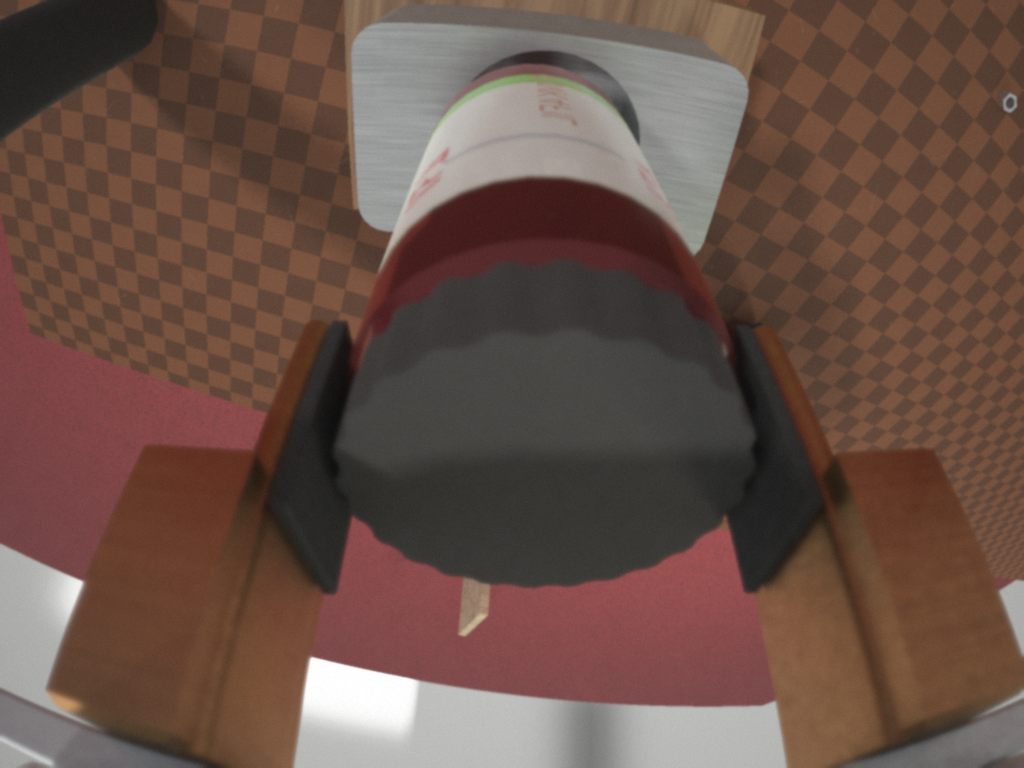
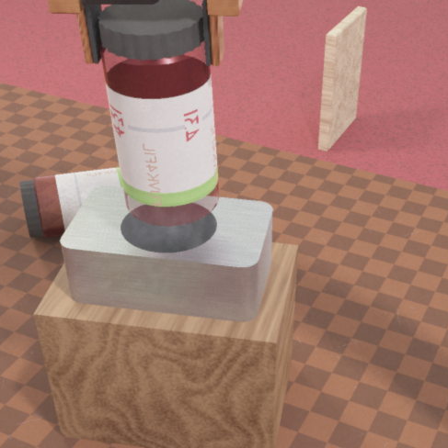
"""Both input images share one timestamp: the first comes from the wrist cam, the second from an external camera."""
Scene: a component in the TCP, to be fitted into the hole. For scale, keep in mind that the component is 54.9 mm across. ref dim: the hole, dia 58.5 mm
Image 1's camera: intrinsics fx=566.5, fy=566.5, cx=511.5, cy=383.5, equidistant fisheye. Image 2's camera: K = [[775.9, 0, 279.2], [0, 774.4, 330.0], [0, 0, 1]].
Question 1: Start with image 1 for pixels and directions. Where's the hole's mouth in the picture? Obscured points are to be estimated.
(544, 141)
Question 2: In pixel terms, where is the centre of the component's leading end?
(531, 158)
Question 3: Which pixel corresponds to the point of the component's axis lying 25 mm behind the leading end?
(533, 195)
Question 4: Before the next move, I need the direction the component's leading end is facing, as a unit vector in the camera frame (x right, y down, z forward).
[0.01, -0.69, 0.72]
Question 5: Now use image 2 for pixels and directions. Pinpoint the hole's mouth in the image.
(169, 225)
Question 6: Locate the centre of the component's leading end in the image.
(173, 201)
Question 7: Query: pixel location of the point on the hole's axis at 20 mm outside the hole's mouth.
(166, 196)
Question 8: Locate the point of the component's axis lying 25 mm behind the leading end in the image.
(168, 164)
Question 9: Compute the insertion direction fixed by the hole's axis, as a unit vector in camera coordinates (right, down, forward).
[-0.03, 0.75, 0.66]
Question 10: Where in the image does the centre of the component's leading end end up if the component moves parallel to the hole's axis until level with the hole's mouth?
(174, 227)
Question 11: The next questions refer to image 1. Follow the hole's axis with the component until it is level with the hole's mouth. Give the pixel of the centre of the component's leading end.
(532, 135)
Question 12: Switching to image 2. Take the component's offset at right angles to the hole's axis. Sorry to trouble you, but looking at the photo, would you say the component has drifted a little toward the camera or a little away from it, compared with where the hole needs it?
toward
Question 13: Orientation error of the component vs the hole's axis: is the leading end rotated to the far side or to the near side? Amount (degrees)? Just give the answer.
2° to the far side
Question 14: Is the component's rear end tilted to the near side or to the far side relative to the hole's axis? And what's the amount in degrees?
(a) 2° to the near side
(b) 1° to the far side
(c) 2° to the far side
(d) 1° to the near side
a
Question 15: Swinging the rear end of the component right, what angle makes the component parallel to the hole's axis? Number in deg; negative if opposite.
2
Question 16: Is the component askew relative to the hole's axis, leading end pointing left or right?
right
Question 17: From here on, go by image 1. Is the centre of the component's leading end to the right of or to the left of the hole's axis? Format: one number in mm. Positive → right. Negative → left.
-3.8
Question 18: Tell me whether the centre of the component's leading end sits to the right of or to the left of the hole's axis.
left
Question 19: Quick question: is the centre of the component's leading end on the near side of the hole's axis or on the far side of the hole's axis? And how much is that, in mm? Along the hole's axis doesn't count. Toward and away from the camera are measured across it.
2.1 mm to the near side
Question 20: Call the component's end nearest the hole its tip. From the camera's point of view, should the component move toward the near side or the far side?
Toward the far side.
